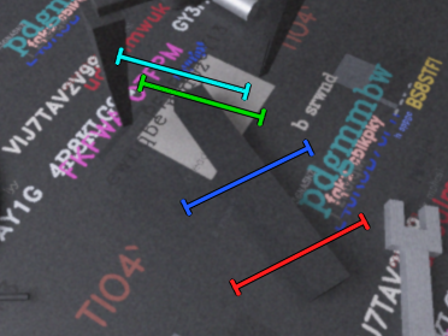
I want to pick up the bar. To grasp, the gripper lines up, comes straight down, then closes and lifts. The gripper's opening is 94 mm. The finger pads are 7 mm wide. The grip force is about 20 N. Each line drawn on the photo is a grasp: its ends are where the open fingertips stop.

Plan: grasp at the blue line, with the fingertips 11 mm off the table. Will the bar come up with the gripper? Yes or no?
Yes
